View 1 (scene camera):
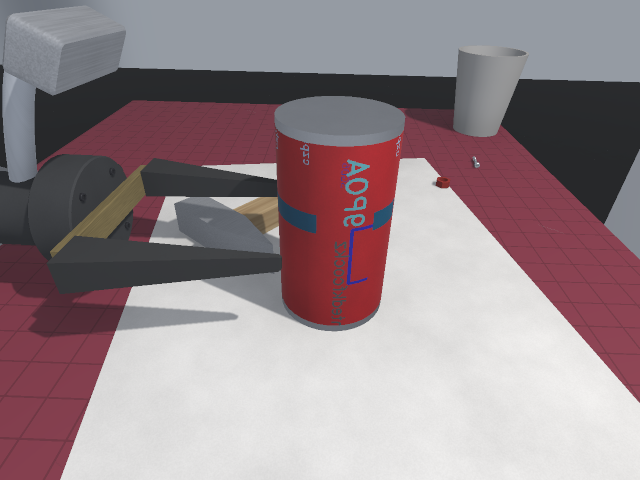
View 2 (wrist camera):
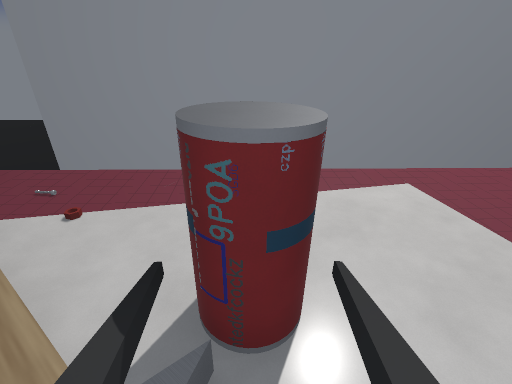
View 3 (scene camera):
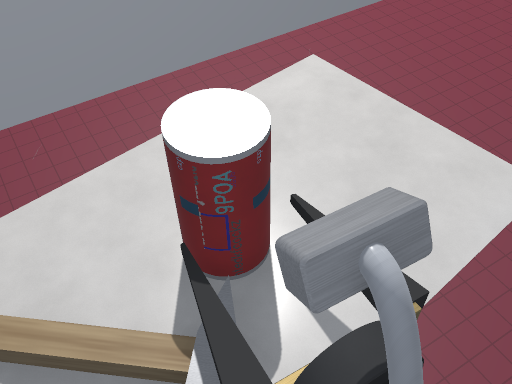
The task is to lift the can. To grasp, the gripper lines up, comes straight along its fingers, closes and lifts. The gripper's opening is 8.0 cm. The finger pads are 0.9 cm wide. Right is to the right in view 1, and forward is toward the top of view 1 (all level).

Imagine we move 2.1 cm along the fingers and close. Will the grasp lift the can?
Yes
